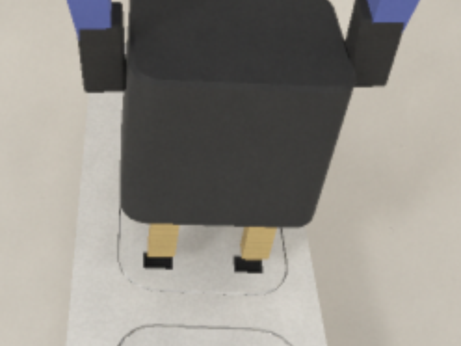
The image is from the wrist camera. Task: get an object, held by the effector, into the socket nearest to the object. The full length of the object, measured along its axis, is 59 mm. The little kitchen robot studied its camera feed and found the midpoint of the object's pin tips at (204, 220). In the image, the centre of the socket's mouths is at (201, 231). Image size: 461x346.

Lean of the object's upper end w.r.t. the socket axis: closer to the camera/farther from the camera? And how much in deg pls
0.0°
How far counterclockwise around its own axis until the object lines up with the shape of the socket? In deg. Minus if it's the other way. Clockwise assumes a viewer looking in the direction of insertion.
-1.1
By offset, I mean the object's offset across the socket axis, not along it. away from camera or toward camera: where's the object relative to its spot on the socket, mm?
toward camera, 1.9 mm
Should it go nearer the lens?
No
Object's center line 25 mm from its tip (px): (217, 149)
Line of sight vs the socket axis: 38.8°
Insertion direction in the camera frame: [-0.08, 0.77, 0.64]
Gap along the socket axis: 6.8 mm
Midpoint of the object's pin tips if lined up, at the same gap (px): (204, 213)
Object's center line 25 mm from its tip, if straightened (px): (217, 149)
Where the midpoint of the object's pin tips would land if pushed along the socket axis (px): (201, 237)
